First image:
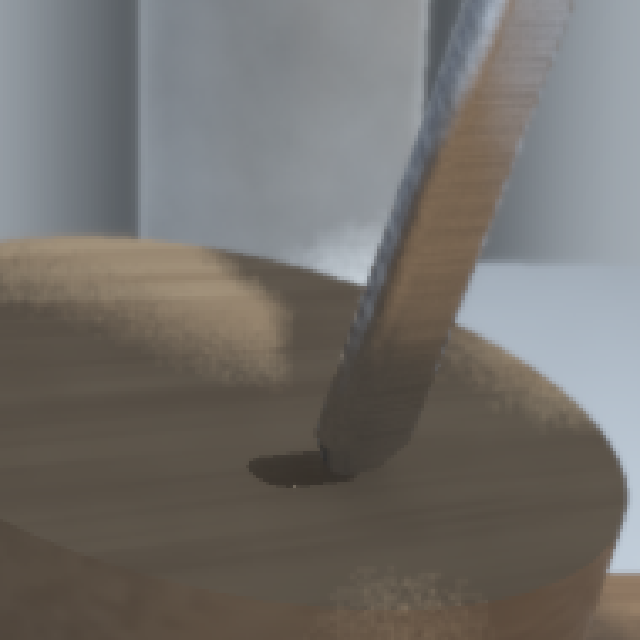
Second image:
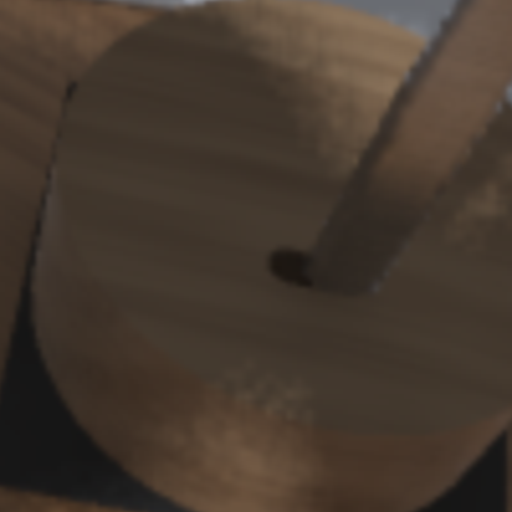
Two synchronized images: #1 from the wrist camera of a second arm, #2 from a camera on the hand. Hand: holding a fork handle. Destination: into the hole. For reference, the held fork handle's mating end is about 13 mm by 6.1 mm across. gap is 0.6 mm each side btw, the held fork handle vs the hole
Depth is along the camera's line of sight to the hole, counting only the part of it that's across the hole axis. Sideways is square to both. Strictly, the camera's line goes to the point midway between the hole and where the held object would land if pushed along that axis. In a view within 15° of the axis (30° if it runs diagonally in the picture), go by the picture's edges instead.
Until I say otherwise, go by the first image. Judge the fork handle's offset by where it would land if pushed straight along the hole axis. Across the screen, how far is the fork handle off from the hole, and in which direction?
5.4 mm to the right
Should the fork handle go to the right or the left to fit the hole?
It should go to the left.
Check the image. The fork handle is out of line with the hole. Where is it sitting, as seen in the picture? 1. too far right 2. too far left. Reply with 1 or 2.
1
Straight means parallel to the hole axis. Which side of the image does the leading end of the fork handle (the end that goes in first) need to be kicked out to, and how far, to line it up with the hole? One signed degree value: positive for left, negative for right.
-4°
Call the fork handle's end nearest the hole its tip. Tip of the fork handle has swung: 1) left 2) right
1
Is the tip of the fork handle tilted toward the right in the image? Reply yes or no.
no
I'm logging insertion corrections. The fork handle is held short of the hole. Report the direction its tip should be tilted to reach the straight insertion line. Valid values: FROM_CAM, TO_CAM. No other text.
TO_CAM
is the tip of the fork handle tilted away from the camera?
yes
